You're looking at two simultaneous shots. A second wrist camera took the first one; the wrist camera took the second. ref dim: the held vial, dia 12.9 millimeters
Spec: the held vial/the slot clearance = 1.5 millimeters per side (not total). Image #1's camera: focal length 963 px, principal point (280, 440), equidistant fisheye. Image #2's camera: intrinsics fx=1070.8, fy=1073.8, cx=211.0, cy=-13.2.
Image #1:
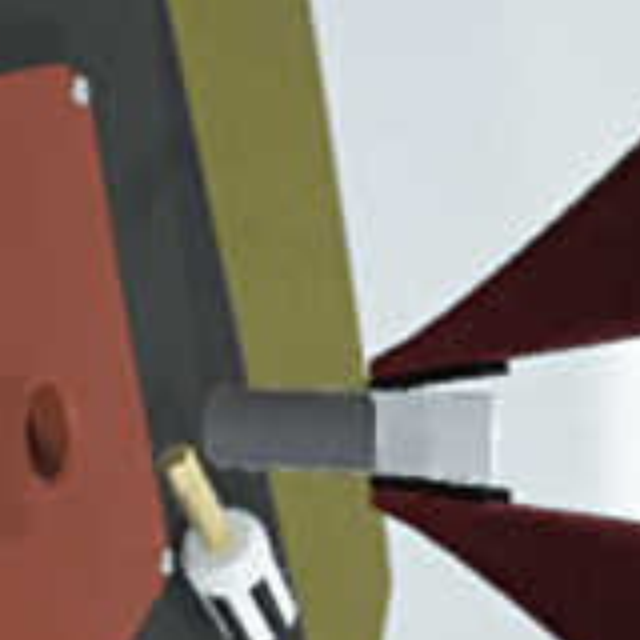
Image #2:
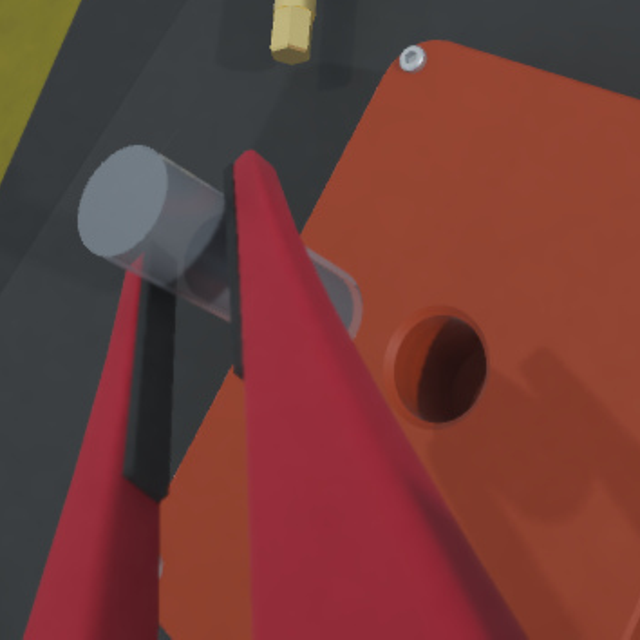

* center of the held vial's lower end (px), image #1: (214, 425)
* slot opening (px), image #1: (54, 432)
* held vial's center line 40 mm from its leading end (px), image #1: (477, 436)
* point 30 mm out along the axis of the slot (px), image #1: (227, 429)
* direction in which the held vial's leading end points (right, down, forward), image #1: [-0.96, -0.04, 0.28]
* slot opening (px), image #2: (434, 365)
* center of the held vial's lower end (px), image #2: (324, 315)
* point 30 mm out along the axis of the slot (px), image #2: (319, 309)
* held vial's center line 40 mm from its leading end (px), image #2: (135, 207)
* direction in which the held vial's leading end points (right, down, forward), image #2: [0.59, 0.49, 0.63]
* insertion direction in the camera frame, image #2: [0.64, 0.47, 0.61]
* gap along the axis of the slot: 27.8 mm
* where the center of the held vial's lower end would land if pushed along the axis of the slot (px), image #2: (430, 367)
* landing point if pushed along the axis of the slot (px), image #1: (54, 428)
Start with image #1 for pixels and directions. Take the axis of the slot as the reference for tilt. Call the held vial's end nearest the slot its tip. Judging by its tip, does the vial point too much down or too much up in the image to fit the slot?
up
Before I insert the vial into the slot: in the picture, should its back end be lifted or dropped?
Lifted
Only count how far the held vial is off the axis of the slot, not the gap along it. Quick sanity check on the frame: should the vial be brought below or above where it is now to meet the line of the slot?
Below
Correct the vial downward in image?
Yes
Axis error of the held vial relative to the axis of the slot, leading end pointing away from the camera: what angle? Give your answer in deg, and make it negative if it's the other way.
+1.2
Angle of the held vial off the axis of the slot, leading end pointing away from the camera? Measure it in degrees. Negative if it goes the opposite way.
+1.2
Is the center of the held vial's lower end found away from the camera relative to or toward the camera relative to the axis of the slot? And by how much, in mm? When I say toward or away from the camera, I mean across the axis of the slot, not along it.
away, 0.2 mm
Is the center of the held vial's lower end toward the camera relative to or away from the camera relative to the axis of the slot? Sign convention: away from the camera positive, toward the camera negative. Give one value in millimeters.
+0.2
